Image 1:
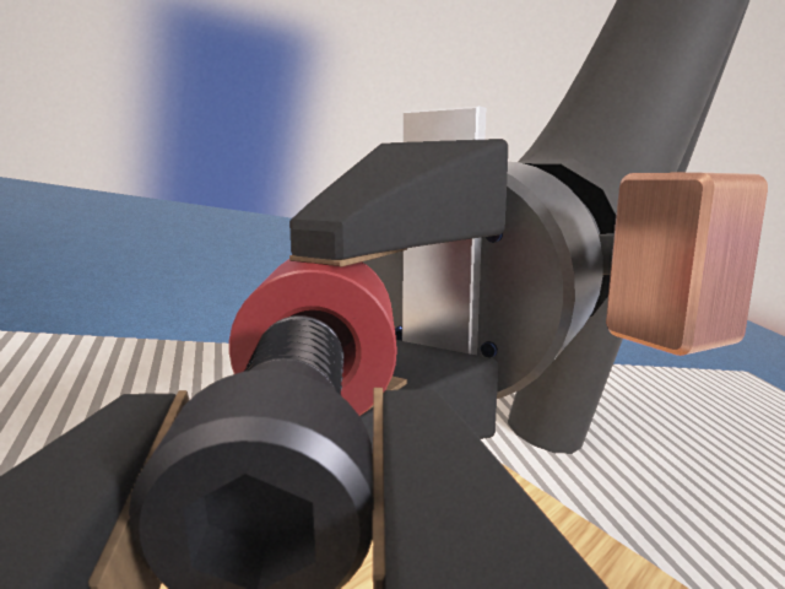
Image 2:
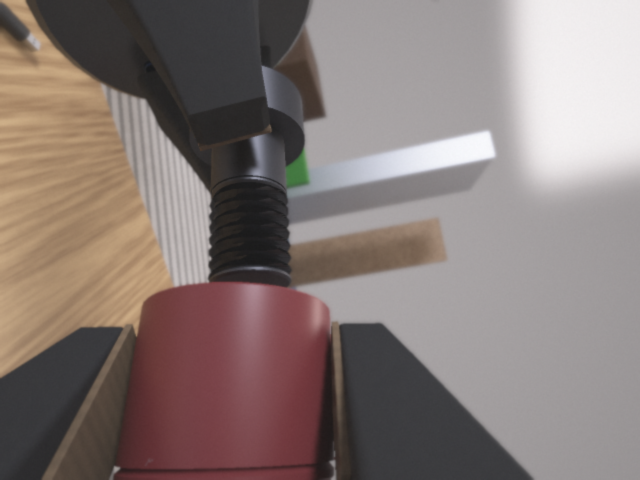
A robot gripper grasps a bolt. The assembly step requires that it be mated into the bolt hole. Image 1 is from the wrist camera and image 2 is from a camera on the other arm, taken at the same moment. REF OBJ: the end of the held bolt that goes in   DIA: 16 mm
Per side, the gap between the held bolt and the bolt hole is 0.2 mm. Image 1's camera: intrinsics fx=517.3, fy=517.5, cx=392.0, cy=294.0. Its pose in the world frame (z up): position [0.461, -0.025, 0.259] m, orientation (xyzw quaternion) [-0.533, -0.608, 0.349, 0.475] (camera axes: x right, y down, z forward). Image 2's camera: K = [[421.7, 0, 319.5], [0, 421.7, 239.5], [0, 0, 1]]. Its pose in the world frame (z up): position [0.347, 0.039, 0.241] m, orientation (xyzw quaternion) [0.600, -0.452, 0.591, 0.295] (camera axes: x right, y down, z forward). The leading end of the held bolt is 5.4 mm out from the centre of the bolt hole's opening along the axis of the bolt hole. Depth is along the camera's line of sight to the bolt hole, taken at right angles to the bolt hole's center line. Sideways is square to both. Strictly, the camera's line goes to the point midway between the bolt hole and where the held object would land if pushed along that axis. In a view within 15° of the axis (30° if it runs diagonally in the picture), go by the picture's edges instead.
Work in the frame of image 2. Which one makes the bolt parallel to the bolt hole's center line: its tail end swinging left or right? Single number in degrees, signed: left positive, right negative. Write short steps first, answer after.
Tip at (250, 285)
30 mm back along its center line: (248, 153)
If it were straight, that would be at (258, 154)
The difference has a component of 9.5 px left
At about 4.68 px/mm, that's 9.5 / 4.68 = 2.0 mm
Its tail end leans asin(2.0 / 30) = 4° that way, so its tip points right
=> -4
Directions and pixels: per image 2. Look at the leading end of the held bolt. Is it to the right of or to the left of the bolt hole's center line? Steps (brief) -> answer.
Tip at (250, 285), bolt hole at (239, 311)
Gap along the axis ≈ 5.4 mm
Pushed straight in, it lands at (249, 314)
Its miss has a component of 10.0 px right
Scale that way ≈ 5.64 px/mm
Offset = 10.0 / 5.64 = 1.8 mm
=> Right
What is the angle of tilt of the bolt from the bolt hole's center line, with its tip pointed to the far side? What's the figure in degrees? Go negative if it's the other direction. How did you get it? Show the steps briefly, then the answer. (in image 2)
Tip at (250, 285)
30 mm back along its center line: (248, 153)
If it were straight, that would be at (258, 154)
The difference has a component of 1.0 px to the near side
At about 2.8 px/mm, that's 1.0 / 2.8 = 0.4 mm
Its tail end leans asin(0.4 / 30) = 1° that way, so its tip points to the far side
=> 1
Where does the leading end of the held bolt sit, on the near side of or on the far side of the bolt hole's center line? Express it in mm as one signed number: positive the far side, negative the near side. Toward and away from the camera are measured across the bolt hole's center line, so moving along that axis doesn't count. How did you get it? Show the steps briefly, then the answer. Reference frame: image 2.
Image 2: tip at (250, 285), bolt hole at (239, 311)
Image 1: tip at (300, 354), bolt hole at (313, 352)
Let g be the gap along the axis, d the offset away from image 2's camera, and s the offset to the right in image 2
s ≈ 1.8 mm
In image 2 it looks 4.9 mm out along the axis: 0.96 g - 0.27 d = 4.9
In image 1 it looks -2.0 mm across the axis (right is positive): -0.88 d - 0.48 s = -2.0
Solving: g = 5.5 mm, d = 1.3 mm
=> 1.3
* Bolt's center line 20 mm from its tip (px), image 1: (285, 410)
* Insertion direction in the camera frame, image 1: [-0.04, -0.23, 0.97]
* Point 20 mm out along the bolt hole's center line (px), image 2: (245, 213)
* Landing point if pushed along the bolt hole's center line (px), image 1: (304, 345)
